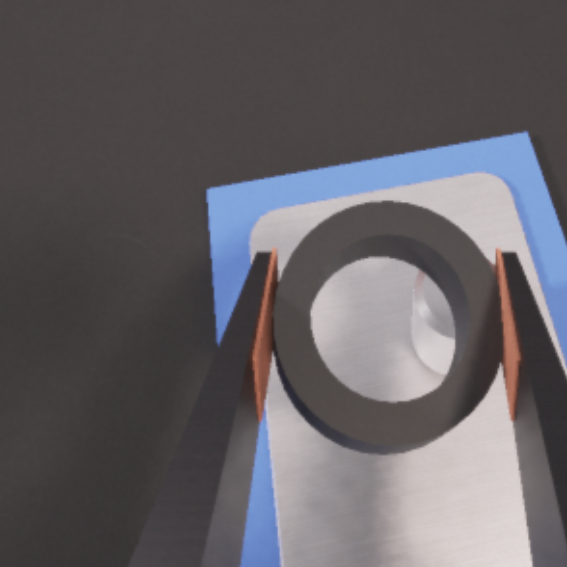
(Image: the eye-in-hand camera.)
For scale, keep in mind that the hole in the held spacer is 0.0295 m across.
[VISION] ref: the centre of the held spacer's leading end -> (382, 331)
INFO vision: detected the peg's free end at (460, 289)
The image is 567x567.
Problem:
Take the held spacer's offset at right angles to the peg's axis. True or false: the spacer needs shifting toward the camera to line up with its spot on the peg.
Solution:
False

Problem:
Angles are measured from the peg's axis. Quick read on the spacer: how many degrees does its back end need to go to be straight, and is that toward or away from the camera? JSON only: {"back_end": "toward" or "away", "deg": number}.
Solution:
{"back_end": "away", "deg": 4}

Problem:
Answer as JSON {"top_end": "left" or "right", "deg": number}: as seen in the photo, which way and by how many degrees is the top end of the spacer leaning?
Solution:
{"top_end": "right", "deg": 8}
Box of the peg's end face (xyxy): [423, 253, 498, 327]
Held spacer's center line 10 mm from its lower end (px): (388, 319)
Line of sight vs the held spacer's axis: 14 degrees
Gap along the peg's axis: 22.9 mm
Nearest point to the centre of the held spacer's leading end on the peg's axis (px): (468, 250)
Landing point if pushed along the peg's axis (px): (382, 365)
